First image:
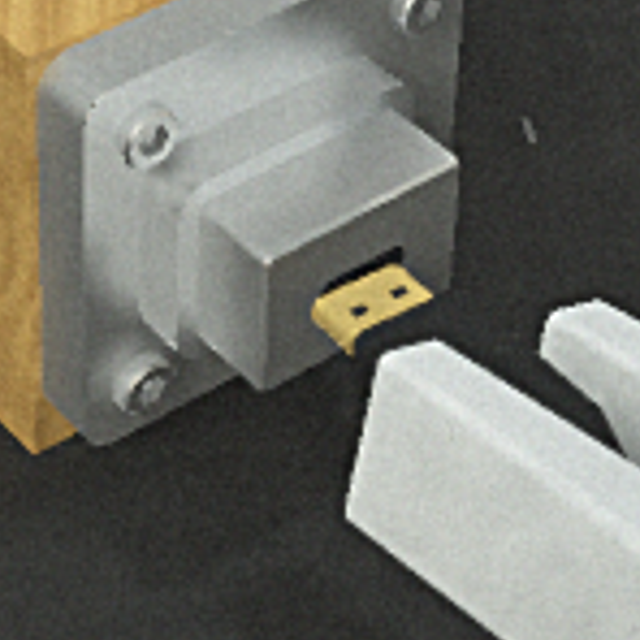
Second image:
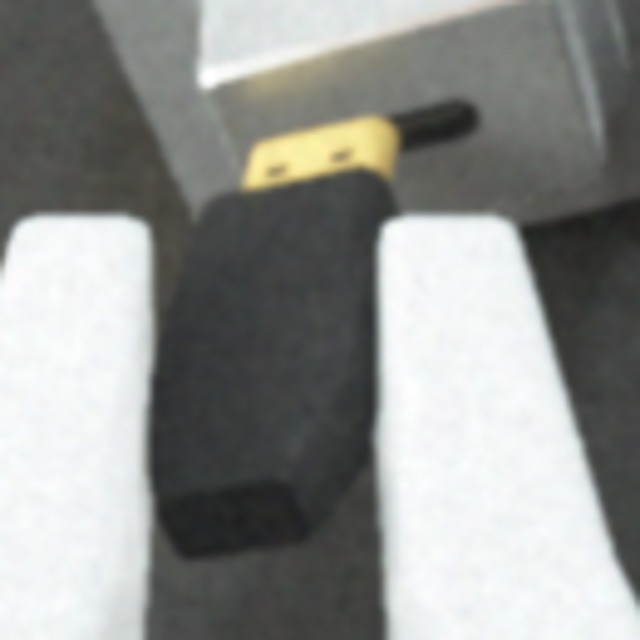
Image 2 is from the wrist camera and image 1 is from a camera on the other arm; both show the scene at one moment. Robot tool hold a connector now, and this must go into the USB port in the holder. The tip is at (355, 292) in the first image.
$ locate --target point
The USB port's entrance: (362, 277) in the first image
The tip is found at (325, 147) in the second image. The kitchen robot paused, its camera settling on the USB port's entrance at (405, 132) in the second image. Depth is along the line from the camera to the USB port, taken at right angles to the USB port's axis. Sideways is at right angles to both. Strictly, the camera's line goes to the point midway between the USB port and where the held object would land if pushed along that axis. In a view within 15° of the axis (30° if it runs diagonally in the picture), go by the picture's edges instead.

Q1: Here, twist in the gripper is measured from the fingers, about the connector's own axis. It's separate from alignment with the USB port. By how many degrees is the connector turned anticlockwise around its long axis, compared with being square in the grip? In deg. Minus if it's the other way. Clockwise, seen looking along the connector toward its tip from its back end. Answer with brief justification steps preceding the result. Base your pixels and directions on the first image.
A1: Across its tip, its midline runs from (310, 313) to (400, 271)
Square in the fingers, that would run from (312, 296) to (398, 288)
So it's rolled about 21° anticlockwise
Answer: 21

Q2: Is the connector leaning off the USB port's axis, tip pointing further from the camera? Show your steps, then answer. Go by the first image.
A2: If it were straight, the connector would be seen about 57° from end-on
It's seen about 48° from end-on
Its back end leans 57 - 48 = 9° nearer to the camera, so its tip points further from the camera
Answer: yes

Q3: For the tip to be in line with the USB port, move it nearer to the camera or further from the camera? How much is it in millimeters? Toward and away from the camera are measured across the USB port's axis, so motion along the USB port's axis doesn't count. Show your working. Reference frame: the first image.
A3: The first image: tip at (355, 292), USB port at (362, 277)
The second image: tip at (325, 147), USB port at (405, 132)
Let g be the gap along the axis, d the offset away from the first image's camera, and s the offset downward in the first image
s ≈ 1.2 mm
In the first image it looks 0.3 mm out along the axis: 0.84 g + 0.55 d = 0.3
In the second image it looks -4.4 mm across the axis (right is positive): 0.78 d - 0.63 s = -4.4
Solving: g = 3.4 mm, d = -4.7 mm
Answer: further, 4.7 mm

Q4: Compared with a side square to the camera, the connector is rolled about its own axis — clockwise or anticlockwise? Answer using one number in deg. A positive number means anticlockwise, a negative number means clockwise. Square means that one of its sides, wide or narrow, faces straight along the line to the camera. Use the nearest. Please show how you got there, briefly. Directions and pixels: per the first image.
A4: Across its tip, its midline runs from (310, 313) to (400, 271)
Square to the camera, that would run from (319, 332) to (391, 251)
So it's rolled about 33° clockwise
Answer: -33

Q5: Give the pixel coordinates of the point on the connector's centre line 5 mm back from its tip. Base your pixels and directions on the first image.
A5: (392, 326)

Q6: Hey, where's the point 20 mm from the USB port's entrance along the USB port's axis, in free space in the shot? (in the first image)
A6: (538, 424)

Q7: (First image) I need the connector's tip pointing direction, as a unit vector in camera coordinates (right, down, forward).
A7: [-0.53, -0.39, 0.75]

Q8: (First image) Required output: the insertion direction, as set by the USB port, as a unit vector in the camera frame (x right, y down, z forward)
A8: [-0.62, -0.45, 0.64]

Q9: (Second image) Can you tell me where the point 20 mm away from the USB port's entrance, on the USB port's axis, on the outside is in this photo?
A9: (416, 381)

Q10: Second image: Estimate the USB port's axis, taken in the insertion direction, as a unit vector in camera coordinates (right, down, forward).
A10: [0.01, -0.71, 0.70]

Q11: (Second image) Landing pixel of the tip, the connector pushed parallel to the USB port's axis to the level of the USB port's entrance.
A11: (325, 108)

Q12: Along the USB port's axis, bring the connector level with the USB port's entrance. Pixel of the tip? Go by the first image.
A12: (326, 267)

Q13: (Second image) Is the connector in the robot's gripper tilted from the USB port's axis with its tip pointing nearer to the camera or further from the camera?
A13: further

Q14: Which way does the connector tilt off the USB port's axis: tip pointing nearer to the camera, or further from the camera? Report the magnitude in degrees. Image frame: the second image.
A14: further, 4°
